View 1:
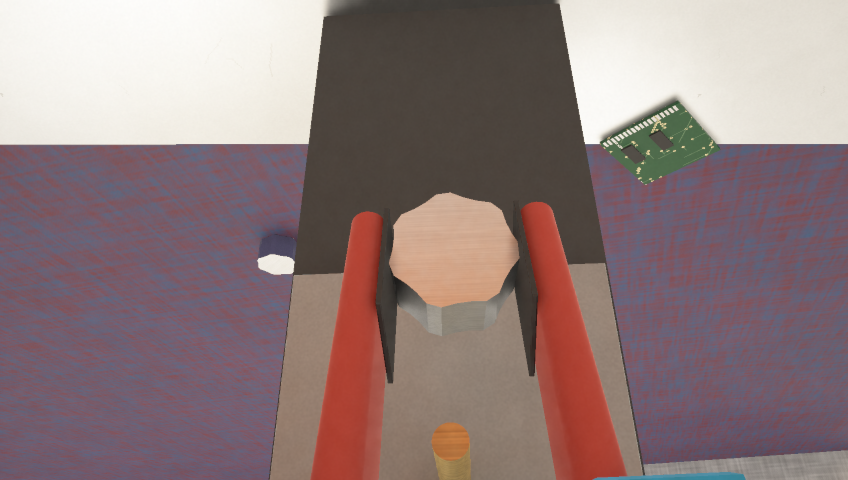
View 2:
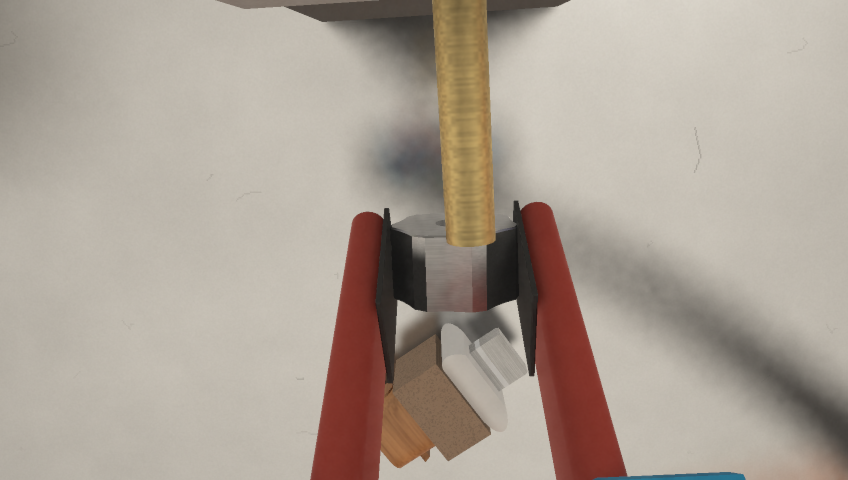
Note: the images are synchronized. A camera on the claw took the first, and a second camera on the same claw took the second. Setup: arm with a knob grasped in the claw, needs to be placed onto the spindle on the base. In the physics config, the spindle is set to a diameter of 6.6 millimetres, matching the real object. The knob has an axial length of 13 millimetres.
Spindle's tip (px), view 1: (450, 441)
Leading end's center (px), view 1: (453, 281)
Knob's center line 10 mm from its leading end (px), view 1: (453, 256)
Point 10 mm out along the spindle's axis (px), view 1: (448, 424)
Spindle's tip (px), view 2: (471, 240)
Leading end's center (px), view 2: (454, 222)
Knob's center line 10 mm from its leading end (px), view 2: (455, 276)
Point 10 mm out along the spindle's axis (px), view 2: (474, 309)
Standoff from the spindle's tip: 4.5 mm
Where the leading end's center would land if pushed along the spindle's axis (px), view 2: (453, 197)
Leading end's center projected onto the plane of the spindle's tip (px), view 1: (453, 292)

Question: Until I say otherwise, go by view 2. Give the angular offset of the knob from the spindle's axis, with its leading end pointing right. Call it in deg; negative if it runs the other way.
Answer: 2

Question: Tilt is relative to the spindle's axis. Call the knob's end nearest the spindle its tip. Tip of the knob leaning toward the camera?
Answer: No

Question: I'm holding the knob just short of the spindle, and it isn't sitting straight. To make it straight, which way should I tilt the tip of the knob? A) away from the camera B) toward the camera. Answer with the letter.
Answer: B

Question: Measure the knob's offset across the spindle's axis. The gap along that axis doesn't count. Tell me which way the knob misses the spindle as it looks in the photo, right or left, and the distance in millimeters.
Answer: Left, 2.4 millimeters

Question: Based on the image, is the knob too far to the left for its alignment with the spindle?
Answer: Yes

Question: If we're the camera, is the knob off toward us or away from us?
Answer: away from us

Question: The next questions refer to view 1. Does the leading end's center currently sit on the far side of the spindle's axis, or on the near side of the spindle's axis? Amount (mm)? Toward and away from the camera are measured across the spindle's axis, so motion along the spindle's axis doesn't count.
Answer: Far side, 29.0 mm

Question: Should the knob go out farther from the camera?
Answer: No
